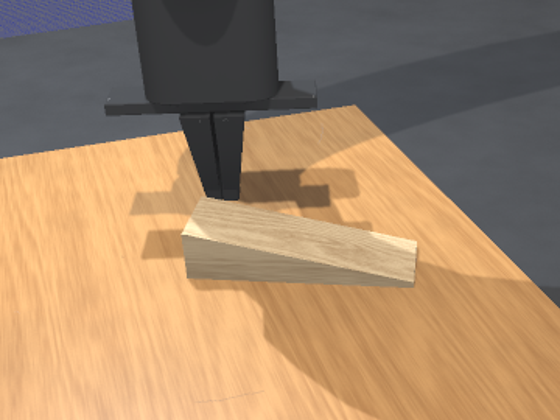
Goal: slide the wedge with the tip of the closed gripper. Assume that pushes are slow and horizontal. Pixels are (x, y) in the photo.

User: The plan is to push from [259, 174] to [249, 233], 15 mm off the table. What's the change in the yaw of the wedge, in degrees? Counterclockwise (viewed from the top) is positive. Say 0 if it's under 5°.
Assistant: 22
